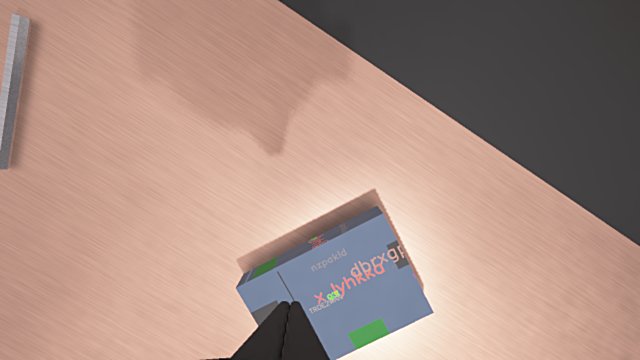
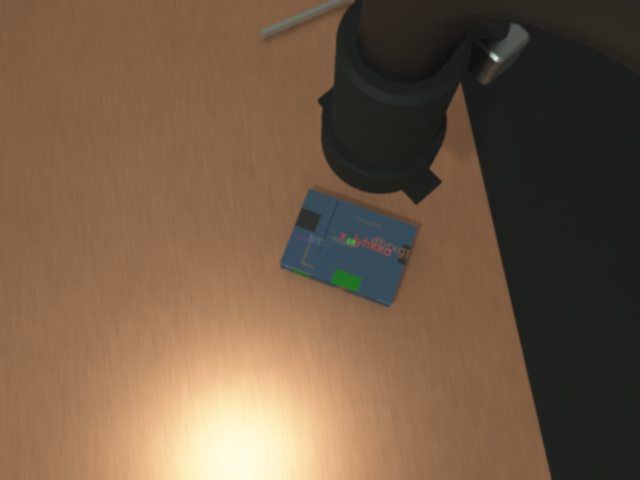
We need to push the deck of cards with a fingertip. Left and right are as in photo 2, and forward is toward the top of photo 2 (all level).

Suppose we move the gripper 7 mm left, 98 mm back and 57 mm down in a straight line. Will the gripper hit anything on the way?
No.
